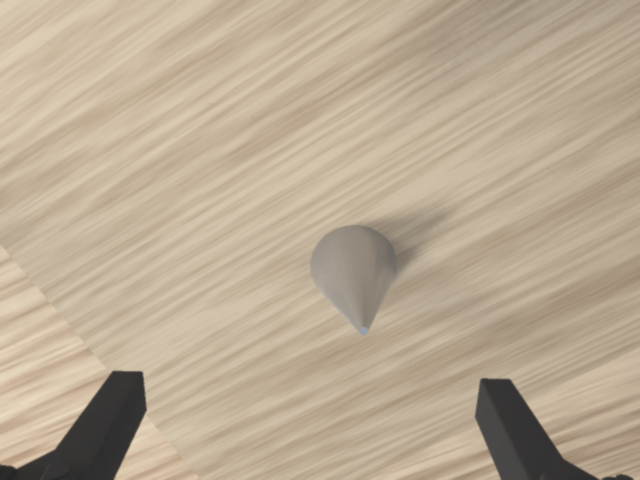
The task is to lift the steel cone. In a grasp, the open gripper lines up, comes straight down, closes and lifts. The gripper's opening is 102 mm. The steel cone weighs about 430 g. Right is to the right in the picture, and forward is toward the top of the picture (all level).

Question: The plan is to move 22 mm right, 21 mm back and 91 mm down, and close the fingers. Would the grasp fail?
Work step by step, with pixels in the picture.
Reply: Open fingertips: (254, 313) and (467, 318)
Their height above the table: 59 mm
Way in: clear.
The fingers overlap it by 17 mm from their tips.
Width at the pads: 13 mm
Once gripped, the pads press on it about 15° from head-on.
Weight: about 430 g
Center of mass: (355, 280), 0 mm horizontally from the middle of where it's gripped
The pads can hold that.
Answer: No

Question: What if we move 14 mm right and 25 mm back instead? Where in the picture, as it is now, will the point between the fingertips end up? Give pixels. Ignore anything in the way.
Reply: (354, 460)

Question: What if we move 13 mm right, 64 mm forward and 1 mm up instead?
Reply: (359, 194)

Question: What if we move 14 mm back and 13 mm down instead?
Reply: (312, 408)
